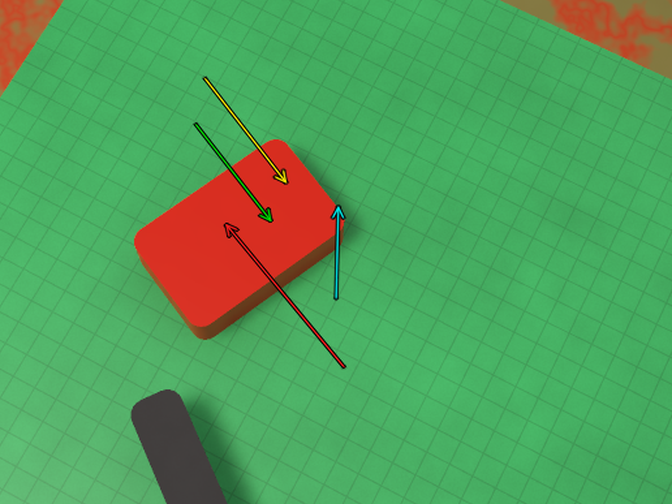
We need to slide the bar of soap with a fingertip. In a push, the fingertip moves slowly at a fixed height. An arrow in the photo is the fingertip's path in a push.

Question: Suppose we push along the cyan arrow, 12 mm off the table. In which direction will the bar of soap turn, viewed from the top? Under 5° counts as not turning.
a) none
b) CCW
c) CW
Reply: b
